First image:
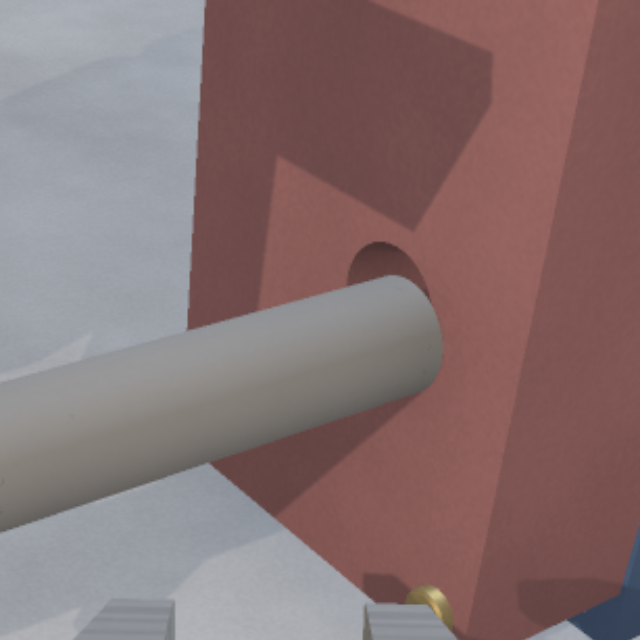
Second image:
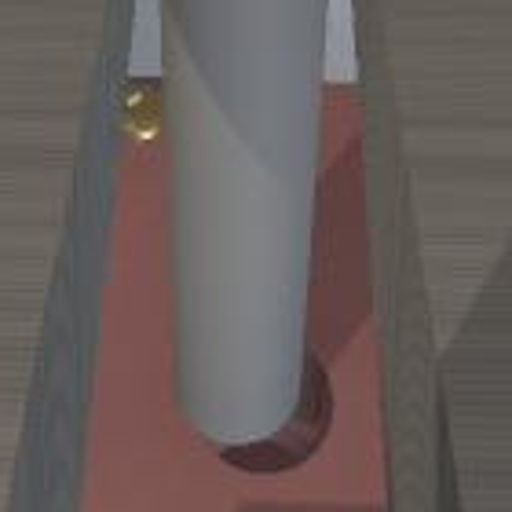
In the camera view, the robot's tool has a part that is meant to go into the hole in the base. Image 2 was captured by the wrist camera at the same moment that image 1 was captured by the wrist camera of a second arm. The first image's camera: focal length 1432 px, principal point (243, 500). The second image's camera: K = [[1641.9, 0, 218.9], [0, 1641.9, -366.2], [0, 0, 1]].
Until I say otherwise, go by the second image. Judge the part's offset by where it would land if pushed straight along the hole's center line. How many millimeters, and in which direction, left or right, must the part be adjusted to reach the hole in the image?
3 mm, right

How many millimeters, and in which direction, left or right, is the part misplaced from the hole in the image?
3 mm, left

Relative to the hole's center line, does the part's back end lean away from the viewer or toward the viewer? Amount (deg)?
0°

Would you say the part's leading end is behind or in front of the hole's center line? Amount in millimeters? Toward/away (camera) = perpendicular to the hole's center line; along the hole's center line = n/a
Behind, 2 mm

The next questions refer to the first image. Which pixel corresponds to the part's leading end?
(401, 334)

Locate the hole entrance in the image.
(388, 306)

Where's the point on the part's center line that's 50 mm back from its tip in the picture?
(5, 455)

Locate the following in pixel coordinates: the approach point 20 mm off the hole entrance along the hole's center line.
(246, 347)

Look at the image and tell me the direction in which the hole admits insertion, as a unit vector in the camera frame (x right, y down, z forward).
[0.81, -0.29, 0.52]

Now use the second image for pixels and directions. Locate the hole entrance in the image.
(263, 401)

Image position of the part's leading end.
(236, 379)

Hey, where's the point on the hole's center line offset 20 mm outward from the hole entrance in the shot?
(267, 307)

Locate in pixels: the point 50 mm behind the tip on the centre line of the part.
(241, 108)

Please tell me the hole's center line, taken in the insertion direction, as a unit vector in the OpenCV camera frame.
[0.00, 0.76, 0.65]

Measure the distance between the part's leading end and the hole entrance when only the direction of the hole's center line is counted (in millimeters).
0 mm

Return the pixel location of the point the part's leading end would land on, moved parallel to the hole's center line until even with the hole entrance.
(236, 379)

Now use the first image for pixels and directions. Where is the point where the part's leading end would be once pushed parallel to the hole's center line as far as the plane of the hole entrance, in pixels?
(402, 334)

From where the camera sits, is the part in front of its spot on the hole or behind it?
in front

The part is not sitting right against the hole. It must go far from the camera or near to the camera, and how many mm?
Far from the camera, by 1 mm.
